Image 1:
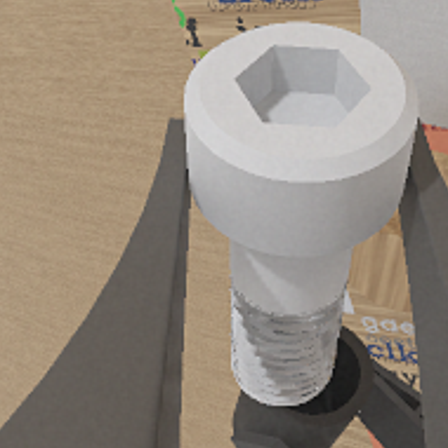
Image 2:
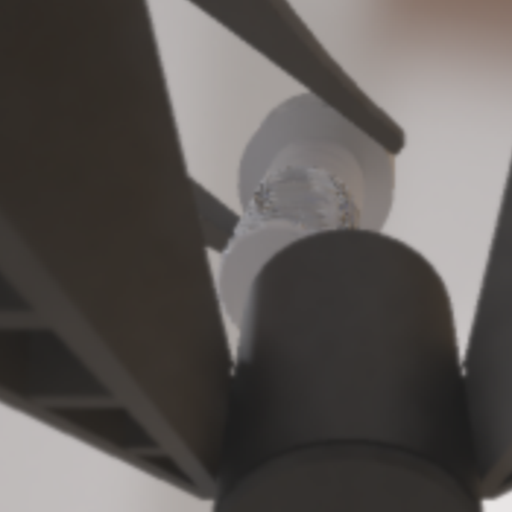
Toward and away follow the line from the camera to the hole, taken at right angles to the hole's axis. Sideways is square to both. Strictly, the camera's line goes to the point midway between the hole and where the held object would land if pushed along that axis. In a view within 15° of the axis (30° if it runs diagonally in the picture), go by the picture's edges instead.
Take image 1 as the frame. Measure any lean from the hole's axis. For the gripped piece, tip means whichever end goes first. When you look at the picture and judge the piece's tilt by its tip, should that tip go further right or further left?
The tip should go further left.
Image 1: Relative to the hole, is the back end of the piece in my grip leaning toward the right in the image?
No
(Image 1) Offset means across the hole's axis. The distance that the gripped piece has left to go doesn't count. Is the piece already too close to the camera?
Yes
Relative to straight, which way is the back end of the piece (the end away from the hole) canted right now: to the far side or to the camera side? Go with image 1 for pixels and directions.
Far side
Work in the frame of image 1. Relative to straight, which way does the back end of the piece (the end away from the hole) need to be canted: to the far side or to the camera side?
Camera side
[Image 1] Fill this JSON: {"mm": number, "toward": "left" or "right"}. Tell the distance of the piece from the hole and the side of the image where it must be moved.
{"mm": 6, "toward": "right"}
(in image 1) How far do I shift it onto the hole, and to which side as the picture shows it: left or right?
6 mm to the right
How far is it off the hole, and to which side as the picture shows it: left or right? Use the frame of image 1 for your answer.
6 mm to the left
